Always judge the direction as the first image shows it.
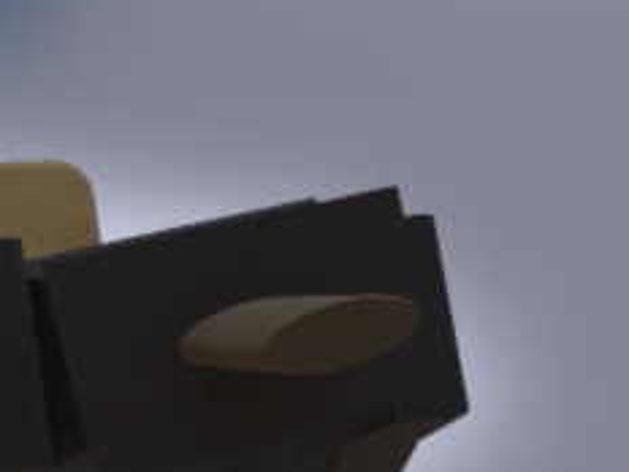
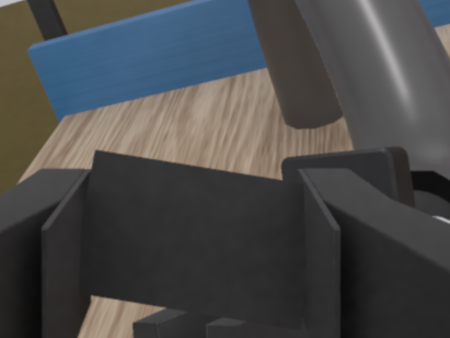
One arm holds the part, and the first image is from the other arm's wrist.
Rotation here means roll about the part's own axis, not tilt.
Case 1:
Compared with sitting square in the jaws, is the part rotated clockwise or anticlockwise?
anticlockwise

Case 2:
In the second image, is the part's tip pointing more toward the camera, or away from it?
away
